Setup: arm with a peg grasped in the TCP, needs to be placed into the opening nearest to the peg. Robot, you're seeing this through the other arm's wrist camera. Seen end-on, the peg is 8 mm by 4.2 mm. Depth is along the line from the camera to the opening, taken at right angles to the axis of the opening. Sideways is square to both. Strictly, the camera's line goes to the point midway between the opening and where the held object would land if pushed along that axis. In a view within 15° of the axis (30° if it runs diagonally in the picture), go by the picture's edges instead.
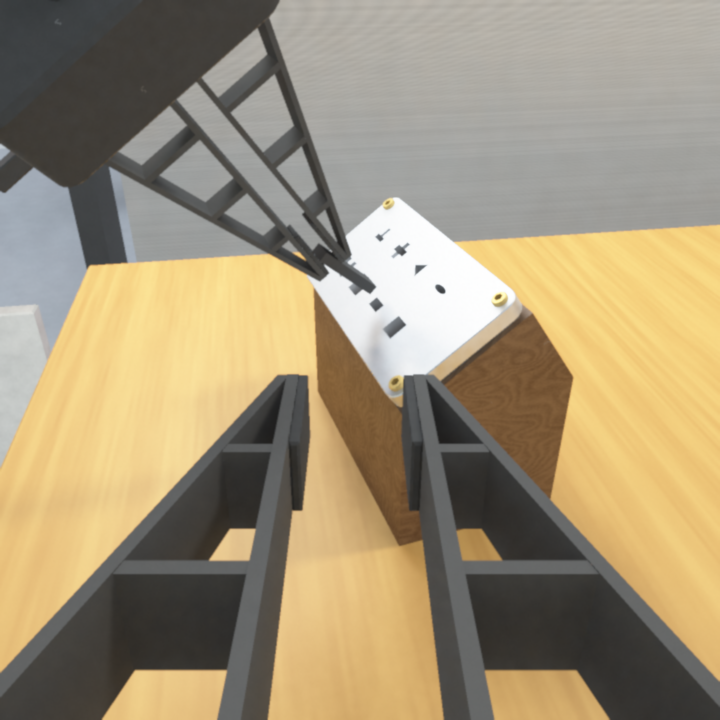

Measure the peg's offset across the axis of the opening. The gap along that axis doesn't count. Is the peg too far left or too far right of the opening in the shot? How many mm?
Right, 2.8 mm

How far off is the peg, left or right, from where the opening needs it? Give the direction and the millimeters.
2.8 mm right

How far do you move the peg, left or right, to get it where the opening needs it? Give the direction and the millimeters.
2.8 mm left

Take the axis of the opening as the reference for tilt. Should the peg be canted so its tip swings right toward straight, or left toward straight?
Left

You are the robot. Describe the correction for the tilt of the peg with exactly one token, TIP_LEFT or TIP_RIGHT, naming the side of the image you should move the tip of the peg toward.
TIP_LEFT

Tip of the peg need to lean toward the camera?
Yes
